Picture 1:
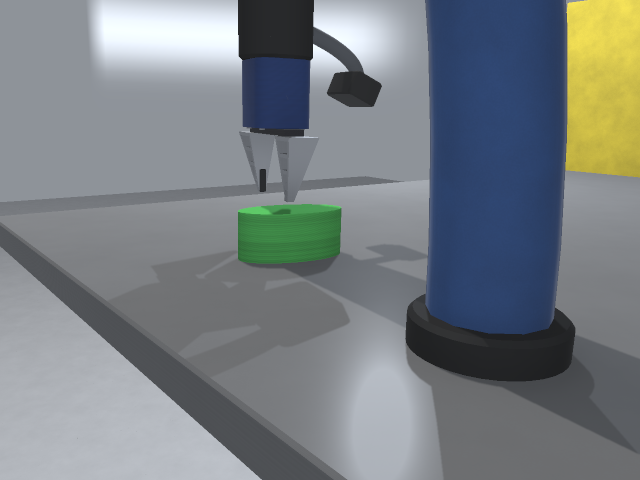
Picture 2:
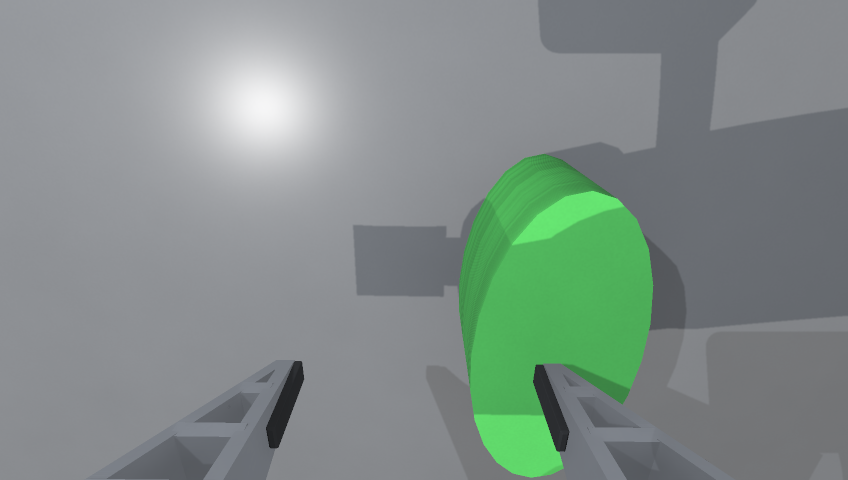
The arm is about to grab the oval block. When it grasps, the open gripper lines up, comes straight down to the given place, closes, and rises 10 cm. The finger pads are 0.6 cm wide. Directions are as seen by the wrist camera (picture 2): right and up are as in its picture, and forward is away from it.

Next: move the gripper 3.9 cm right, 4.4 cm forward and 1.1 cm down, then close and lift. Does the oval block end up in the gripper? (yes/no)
yes
